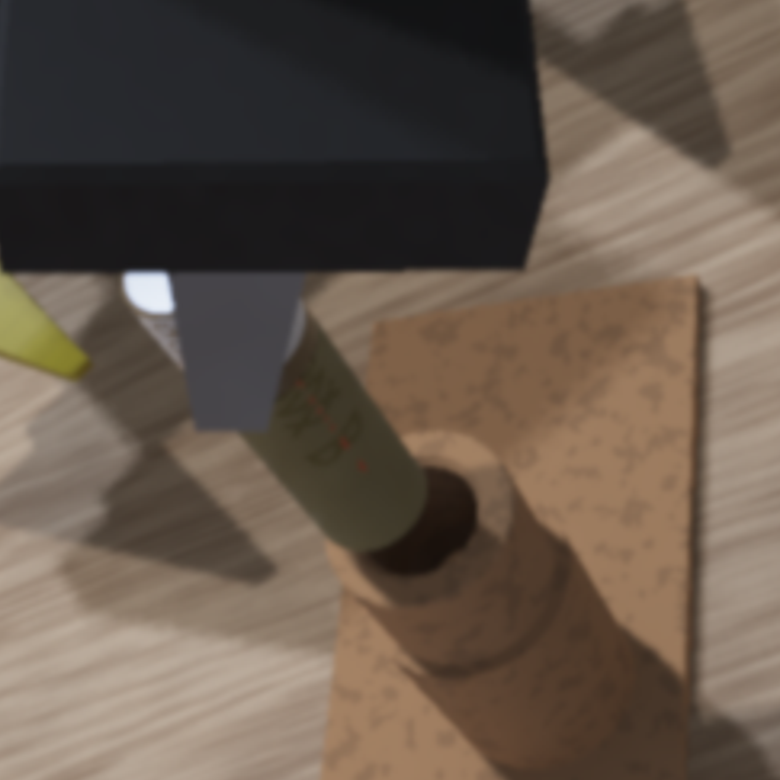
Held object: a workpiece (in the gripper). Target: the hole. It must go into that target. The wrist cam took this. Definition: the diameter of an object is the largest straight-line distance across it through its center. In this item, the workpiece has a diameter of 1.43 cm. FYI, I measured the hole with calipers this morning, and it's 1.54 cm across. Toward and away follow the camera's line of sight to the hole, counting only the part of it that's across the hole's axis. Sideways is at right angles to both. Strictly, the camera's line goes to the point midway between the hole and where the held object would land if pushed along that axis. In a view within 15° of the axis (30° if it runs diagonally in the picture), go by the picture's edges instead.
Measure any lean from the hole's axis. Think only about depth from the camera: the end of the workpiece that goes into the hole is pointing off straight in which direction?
Toward the camera

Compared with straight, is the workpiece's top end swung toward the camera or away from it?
The top end is swung away from the camera.

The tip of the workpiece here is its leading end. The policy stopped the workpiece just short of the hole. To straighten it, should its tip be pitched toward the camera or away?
Its tip should be pitched away from the camera.

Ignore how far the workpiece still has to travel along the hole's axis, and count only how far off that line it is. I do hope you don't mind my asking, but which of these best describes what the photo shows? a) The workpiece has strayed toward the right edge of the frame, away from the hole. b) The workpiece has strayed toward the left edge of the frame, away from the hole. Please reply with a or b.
b

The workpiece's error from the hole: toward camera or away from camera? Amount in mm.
Away from camera, 2.0 mm.

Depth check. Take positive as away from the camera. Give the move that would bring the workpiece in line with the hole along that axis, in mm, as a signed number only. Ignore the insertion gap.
-2.0

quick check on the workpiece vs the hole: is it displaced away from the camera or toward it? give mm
away from the camera, 2.0 mm
